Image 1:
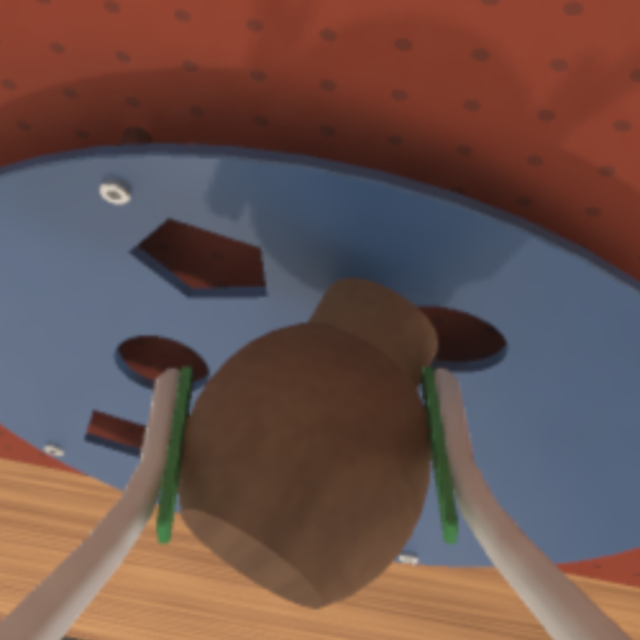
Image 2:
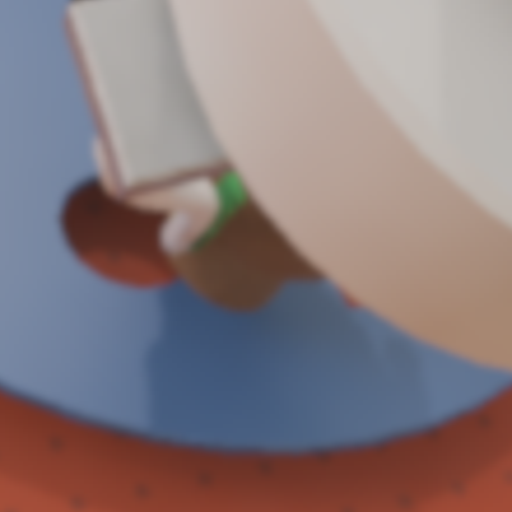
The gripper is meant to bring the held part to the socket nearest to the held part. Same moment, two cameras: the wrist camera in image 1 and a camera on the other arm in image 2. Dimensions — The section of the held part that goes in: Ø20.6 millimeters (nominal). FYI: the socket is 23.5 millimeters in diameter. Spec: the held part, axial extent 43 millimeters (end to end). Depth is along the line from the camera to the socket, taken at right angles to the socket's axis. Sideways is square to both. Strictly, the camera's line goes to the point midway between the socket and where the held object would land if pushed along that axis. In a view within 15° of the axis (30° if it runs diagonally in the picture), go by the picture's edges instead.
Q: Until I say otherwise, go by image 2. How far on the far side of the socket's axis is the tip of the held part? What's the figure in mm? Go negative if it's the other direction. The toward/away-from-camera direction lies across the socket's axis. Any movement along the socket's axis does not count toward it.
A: -2.0

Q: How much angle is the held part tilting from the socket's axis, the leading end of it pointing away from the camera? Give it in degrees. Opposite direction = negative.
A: -12

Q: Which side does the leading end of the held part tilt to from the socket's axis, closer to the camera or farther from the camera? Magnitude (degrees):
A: 12 degrees closer

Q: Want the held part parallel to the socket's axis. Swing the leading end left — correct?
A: No

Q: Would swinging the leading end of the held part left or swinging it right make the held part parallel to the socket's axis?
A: Right
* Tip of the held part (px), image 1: [383, 316]
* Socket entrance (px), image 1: [440, 340]
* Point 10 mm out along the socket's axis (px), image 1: [434, 394]
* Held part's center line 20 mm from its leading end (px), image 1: [326, 419]
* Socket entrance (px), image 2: [130, 228]
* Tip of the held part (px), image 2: [216, 262]
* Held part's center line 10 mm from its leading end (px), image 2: [251, 221]
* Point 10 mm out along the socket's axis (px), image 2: [145, 188]
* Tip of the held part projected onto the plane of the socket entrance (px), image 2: [211, 274]
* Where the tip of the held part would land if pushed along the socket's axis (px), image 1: [386, 299]
